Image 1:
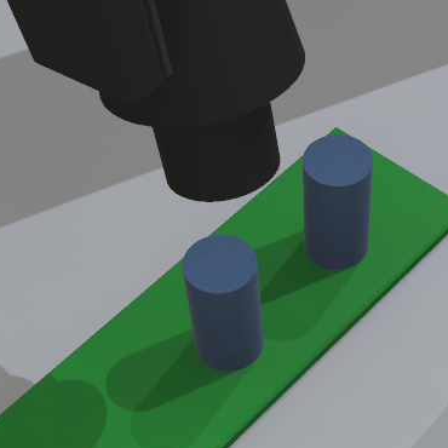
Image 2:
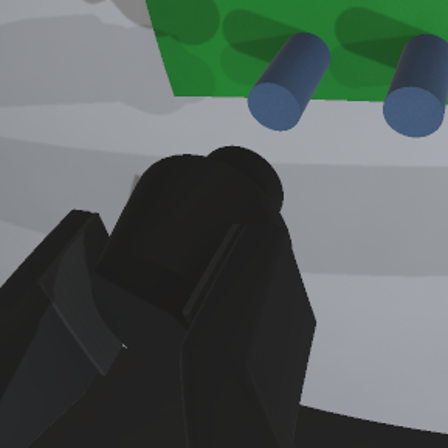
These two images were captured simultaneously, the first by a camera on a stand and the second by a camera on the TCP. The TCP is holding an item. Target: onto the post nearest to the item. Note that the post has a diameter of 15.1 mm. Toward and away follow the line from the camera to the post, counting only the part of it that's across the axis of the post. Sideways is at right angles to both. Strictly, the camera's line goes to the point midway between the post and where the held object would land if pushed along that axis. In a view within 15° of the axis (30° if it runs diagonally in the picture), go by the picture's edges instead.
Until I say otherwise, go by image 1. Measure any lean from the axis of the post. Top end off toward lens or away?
away
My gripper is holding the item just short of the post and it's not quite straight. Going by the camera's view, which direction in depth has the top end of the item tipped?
Away from the camera
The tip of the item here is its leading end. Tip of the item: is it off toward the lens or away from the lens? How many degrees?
Toward the lens, 14°
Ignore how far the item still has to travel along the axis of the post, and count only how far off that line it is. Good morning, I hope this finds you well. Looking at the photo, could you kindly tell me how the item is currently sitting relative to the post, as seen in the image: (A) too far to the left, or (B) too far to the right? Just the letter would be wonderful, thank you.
B
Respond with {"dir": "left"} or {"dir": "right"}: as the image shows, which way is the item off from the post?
{"dir": "right"}
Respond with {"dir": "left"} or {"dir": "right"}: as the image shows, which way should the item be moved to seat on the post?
{"dir": "left"}
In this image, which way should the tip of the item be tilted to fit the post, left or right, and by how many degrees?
Left, 5 degrees
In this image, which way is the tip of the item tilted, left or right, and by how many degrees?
Right, 5 degrees
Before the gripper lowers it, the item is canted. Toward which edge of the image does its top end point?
Left
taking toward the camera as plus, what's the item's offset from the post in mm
+0.9 mm
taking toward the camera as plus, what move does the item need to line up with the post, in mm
-0.9 mm
